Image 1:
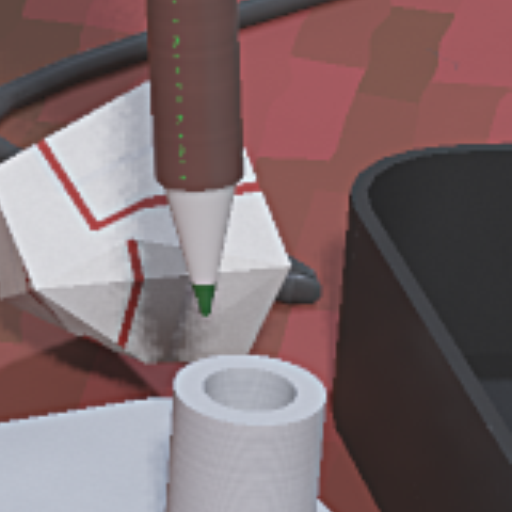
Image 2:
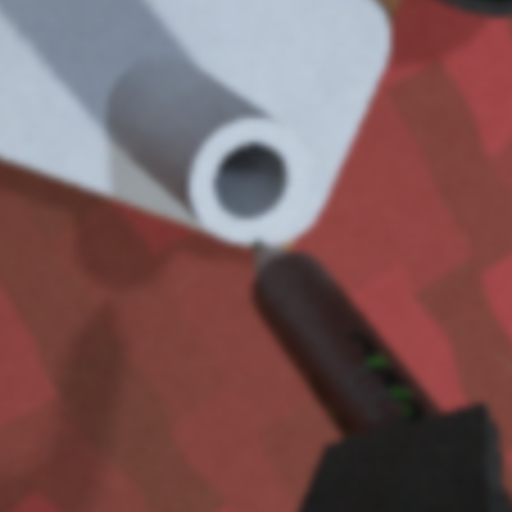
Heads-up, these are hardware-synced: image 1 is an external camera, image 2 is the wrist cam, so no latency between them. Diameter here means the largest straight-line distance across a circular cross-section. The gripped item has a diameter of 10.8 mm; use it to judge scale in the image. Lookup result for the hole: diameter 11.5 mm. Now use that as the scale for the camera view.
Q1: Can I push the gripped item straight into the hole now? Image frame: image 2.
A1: No. Tilt the gripped item's rear end 7 deg right, pivoting on its leading end. Shift the gripped item 3.8 mm right and 5.1 mm up in the image. Then push it straight in.
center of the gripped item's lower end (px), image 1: (205, 314)
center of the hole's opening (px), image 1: (249, 389)
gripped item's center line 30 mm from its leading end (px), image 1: (195, 86)
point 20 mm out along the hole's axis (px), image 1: (260, 245)
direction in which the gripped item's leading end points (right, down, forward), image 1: [0.12, 0.94, 0.33]
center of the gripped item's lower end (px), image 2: (256, 243)
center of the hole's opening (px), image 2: (251, 181)
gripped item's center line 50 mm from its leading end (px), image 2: (364, 387)
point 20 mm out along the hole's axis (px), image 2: (304, 223)
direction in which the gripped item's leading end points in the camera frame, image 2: [-0.34, -0.38, 0.86]
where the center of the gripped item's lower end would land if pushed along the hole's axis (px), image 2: (228, 219)
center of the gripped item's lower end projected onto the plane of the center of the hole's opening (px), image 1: (200, 393)
